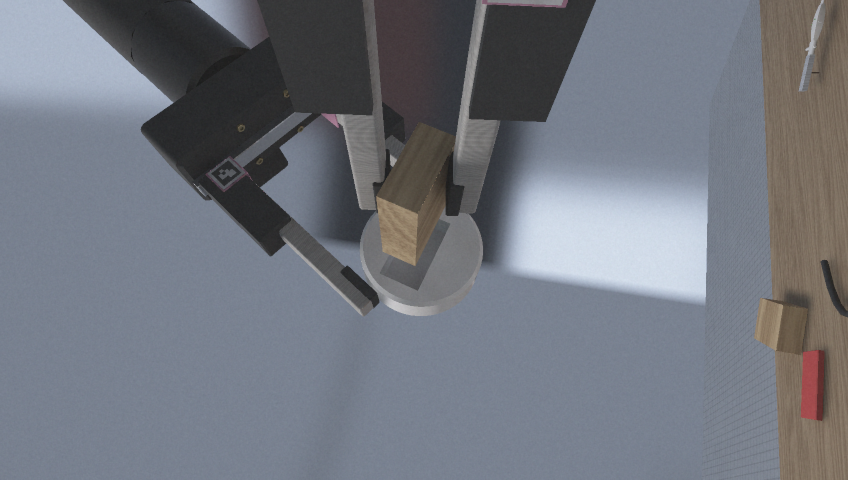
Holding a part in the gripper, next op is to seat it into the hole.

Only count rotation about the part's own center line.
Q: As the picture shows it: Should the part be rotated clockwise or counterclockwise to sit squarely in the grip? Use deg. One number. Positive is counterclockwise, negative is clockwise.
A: 23
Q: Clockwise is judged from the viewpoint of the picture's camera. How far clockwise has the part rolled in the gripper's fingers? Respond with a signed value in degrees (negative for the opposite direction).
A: 23
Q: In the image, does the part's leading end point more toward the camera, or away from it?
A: away
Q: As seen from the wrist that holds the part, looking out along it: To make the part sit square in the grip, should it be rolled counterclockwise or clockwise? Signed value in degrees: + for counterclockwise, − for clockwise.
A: 23
